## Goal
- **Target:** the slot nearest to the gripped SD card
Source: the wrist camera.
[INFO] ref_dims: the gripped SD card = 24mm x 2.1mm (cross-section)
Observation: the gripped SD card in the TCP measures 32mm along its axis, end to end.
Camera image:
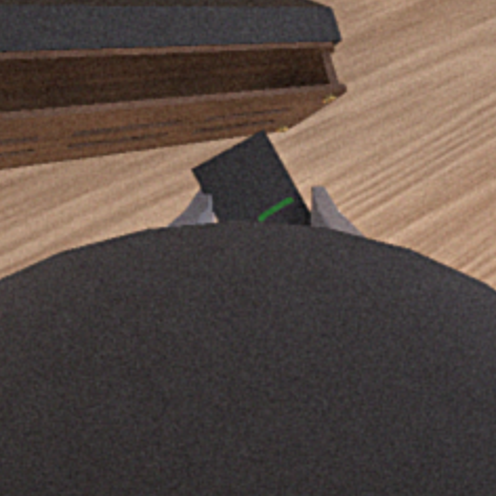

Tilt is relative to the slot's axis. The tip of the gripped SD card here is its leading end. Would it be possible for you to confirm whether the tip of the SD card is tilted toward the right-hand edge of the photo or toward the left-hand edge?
It is tilted toward the left-hand edge.

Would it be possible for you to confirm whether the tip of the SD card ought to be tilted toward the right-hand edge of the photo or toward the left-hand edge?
It ought to be tilted toward the right-hand edge.

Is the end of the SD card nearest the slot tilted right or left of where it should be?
left

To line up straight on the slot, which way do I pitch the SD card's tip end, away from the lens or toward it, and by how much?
Away from the lens, 8°

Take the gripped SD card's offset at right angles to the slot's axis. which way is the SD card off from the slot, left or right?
left

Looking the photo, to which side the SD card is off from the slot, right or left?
Left

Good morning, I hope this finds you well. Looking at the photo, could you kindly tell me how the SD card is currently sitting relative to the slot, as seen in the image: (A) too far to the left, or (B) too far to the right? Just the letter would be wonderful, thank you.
A
